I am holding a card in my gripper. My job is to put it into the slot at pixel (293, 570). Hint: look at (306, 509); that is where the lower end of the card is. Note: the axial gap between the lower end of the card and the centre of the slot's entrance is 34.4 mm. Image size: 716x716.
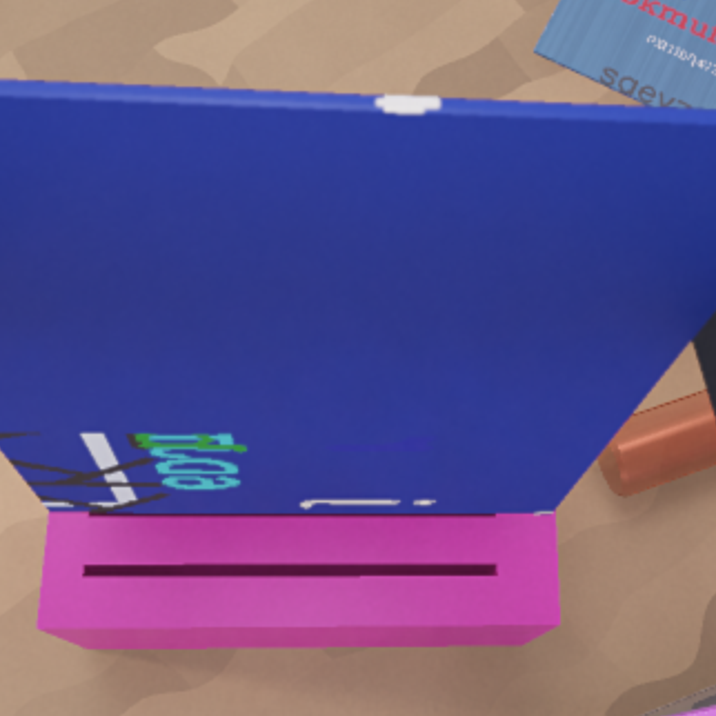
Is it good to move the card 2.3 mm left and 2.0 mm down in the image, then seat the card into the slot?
No. Tilt the card's tail end 2.9° down in the image, pivoting on its tip. Then make that move, and push it straight in.
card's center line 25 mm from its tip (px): (308, 447)
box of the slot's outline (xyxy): [87, 563, 492, 577]
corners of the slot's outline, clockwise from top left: (89, 564), (492, 563), (492, 575), (87, 577)
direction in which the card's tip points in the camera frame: [-0.12, 0.41, 0.90]
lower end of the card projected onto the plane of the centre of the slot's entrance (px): (311, 554)
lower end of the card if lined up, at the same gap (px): (284, 528)
